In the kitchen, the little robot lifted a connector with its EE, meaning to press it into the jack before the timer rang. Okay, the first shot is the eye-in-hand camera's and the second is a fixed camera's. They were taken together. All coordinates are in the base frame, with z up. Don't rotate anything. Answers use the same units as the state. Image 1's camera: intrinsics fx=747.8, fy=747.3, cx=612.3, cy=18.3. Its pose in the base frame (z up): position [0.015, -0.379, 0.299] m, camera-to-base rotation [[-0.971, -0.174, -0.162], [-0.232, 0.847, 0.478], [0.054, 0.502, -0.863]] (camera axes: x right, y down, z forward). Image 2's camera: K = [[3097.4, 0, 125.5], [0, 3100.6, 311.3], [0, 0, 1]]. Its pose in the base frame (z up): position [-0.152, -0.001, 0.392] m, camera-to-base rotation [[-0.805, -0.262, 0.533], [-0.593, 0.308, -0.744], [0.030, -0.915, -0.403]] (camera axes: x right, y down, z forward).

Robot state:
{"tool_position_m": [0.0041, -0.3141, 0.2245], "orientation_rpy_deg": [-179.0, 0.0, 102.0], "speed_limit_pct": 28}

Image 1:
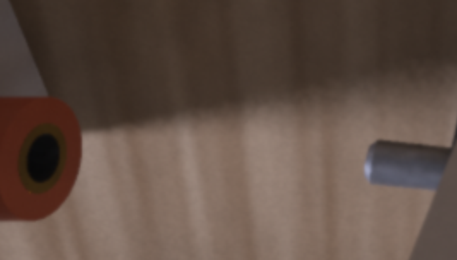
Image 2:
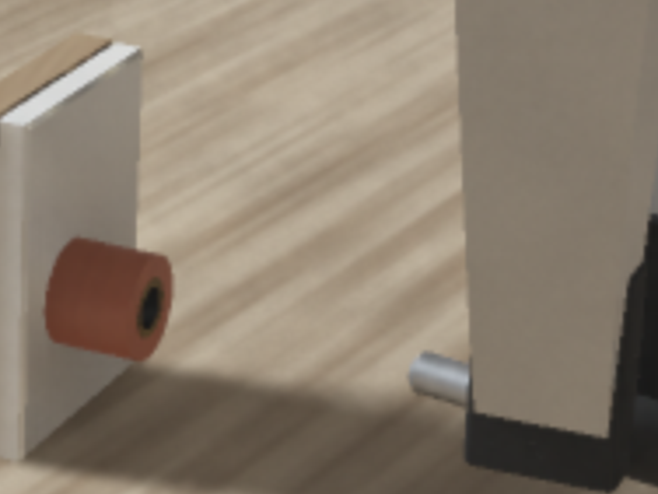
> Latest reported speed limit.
28%
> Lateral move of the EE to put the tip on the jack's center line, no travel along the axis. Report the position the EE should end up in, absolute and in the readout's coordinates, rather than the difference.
[0.0043, -0.3149, 0.2247]
